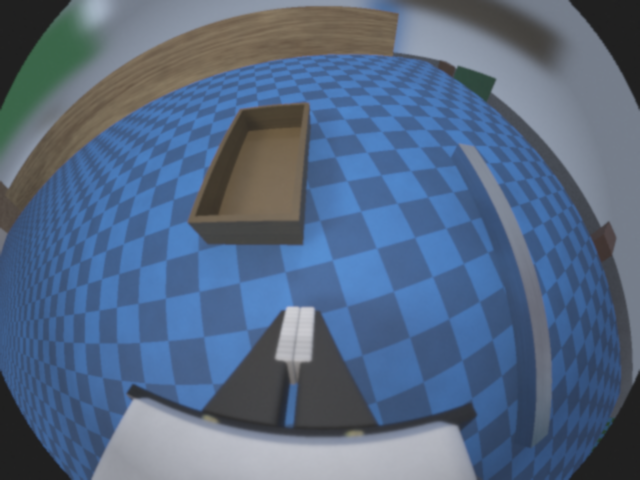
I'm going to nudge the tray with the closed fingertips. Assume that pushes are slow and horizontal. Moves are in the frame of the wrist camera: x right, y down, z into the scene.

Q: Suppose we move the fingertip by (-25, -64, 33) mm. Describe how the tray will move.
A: It slides along with almost no turn.

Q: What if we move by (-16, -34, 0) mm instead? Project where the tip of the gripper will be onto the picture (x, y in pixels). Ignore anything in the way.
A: (266, 248)

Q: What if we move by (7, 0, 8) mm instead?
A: (315, 314)

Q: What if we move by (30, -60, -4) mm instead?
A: (368, 188)

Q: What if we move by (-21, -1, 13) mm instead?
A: (263, 308)

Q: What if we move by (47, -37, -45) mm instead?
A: (459, 240)
